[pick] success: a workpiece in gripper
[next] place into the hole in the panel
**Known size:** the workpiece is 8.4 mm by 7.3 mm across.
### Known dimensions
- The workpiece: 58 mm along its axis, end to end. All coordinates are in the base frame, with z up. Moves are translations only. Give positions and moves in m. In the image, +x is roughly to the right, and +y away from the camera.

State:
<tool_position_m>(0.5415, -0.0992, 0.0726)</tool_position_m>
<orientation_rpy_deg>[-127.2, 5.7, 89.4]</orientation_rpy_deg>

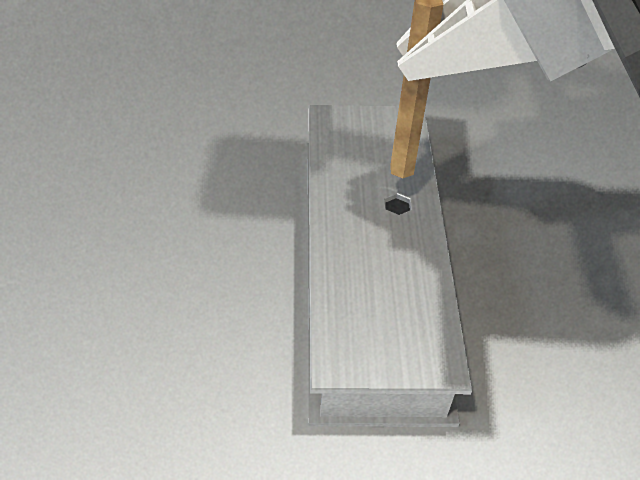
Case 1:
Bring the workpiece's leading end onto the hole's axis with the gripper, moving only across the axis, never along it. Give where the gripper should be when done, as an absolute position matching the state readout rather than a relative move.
(0.5415, -0.1027, 0.0726)
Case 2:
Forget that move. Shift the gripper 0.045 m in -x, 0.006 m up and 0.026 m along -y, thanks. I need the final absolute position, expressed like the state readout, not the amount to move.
(0.4965, -0.1252, 0.0786)
